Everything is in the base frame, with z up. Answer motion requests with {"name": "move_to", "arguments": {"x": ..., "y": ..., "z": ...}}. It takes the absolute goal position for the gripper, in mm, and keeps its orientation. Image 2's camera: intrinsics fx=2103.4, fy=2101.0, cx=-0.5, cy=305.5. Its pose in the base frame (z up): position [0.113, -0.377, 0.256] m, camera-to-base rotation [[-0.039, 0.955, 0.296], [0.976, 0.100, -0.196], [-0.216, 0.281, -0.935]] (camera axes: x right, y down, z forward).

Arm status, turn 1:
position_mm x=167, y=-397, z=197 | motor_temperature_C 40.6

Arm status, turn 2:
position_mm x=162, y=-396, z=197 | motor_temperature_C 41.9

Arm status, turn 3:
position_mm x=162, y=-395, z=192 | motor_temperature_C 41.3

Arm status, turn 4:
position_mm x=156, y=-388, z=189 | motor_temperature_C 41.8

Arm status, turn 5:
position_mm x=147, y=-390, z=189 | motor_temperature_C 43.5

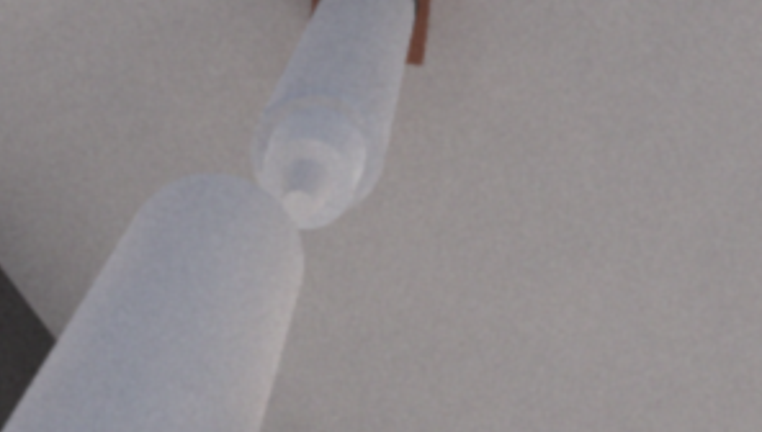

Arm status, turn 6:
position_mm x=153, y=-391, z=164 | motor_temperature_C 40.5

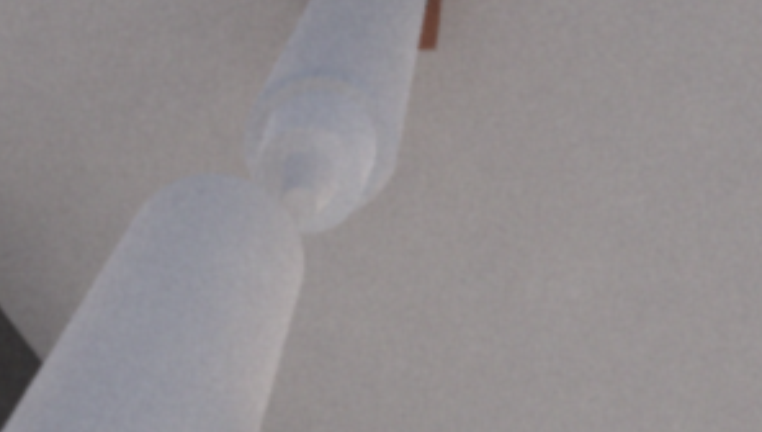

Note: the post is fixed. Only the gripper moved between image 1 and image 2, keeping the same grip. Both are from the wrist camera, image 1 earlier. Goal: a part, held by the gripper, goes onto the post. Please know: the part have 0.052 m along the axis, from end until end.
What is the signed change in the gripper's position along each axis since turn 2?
x=-9, y=5, z=-33
